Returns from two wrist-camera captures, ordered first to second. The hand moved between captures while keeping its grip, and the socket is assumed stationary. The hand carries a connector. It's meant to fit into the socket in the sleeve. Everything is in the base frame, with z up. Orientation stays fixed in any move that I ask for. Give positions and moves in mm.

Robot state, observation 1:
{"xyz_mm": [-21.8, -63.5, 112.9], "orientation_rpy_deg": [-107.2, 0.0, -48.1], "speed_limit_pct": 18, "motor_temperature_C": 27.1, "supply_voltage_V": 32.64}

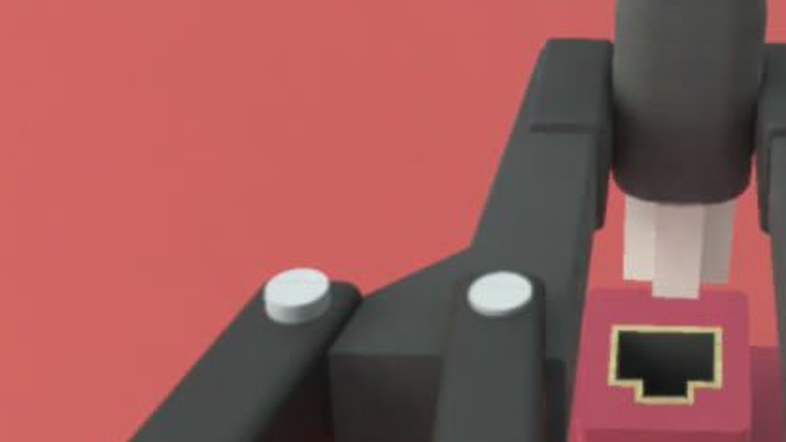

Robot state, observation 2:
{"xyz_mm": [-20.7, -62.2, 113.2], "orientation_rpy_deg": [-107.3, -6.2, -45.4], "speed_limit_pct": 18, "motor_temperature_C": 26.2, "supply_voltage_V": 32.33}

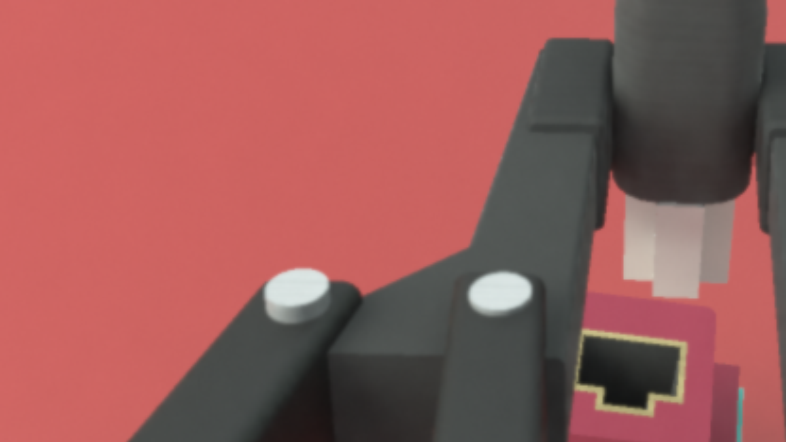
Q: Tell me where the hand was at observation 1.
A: [-21.8, -63.5, 112.9]
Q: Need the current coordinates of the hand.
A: [-20.7, -62.2, 113.2]
